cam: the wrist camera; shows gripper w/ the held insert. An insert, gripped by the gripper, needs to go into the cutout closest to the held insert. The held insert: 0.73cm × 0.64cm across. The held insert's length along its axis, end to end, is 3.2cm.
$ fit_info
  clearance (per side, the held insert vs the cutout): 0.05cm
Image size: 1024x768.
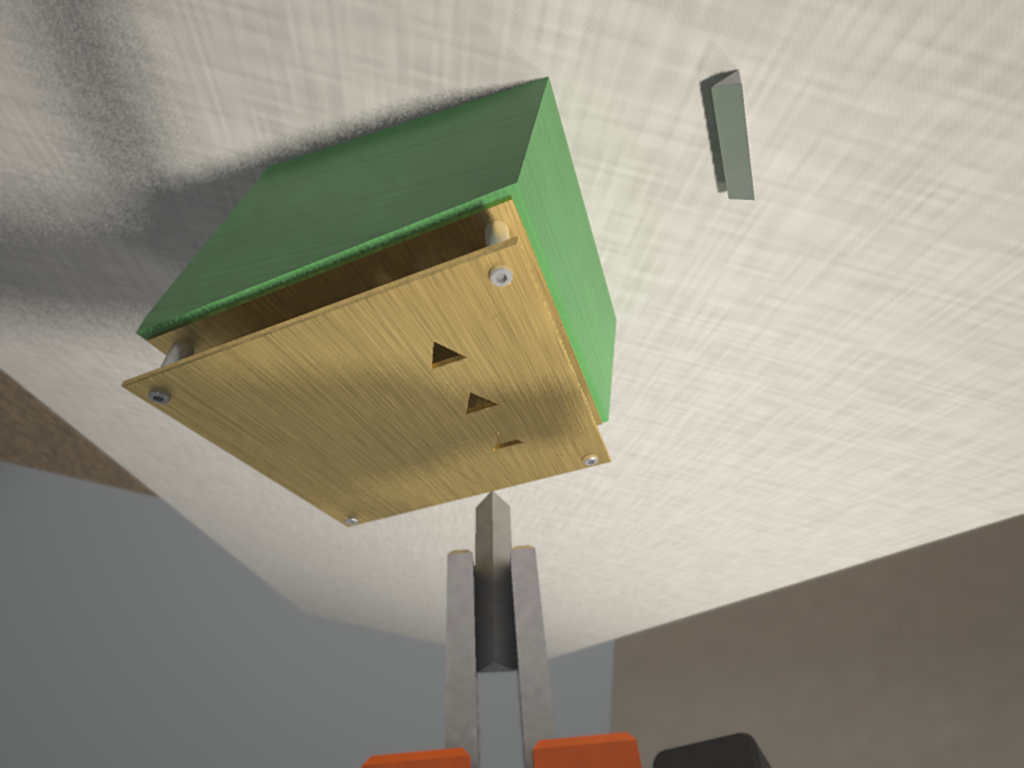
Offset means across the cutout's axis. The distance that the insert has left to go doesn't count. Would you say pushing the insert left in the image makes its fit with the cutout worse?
No
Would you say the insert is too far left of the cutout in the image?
No
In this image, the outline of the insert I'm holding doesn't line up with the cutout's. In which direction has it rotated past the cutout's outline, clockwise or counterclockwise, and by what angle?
Clockwise, 21°.
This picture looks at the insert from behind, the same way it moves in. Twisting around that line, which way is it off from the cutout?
Clockwise.
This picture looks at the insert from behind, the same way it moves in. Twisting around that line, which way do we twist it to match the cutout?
Counterclockwise.
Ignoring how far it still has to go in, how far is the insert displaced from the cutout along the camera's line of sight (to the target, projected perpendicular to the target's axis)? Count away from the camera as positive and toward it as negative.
-4.1 mm
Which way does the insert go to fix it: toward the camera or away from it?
Away from the camera, 4.1 mm.
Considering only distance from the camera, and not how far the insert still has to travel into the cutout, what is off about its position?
It is too close to the camera
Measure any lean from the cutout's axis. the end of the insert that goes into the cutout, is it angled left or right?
right
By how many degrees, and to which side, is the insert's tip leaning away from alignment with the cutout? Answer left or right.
2 degrees, right
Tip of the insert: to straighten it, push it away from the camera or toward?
Toward
